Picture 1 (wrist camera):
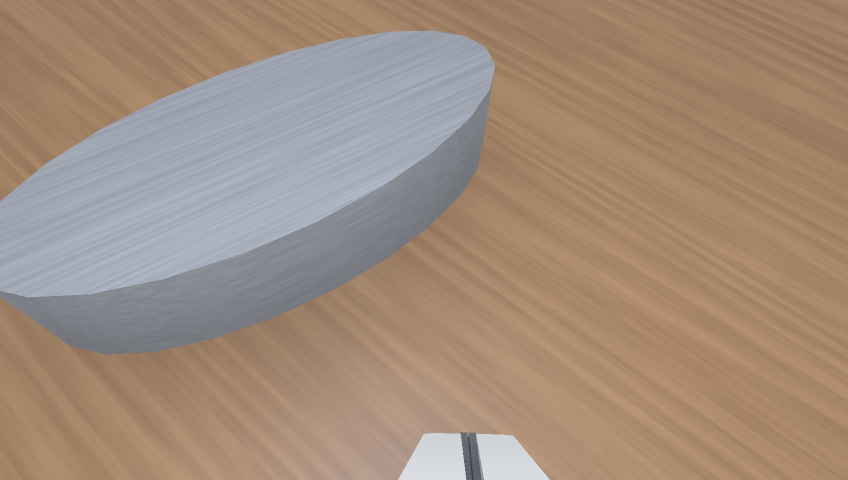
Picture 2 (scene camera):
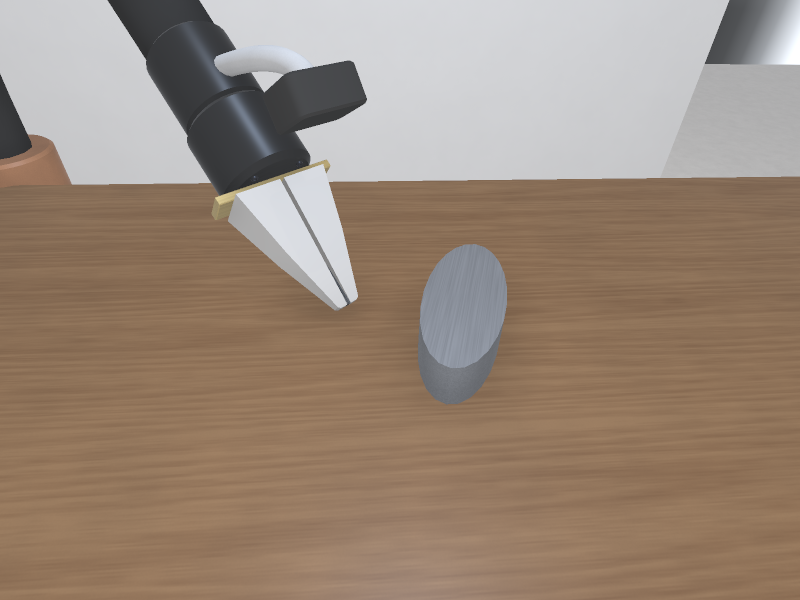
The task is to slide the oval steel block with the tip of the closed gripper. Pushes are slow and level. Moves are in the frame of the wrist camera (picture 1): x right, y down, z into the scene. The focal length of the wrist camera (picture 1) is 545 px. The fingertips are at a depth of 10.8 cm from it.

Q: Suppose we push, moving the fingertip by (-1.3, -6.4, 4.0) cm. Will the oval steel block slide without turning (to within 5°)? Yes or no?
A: No

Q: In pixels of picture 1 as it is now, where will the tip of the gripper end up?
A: (406, 153)

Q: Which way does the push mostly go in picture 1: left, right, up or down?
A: up

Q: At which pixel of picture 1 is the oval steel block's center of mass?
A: (279, 182)

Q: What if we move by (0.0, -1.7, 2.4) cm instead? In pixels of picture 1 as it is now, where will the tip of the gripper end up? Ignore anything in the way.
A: (459, 337)
